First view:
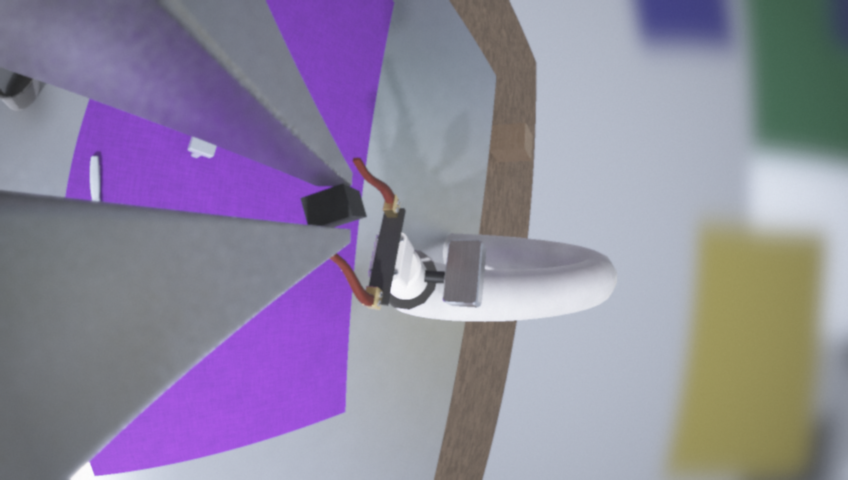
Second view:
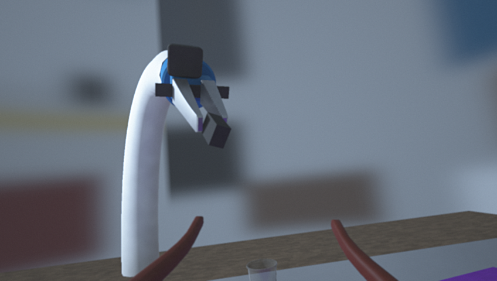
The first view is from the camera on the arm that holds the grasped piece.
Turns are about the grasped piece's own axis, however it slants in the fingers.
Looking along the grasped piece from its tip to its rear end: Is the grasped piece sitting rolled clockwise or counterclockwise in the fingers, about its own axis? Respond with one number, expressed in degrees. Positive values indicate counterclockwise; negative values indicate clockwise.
-17.5
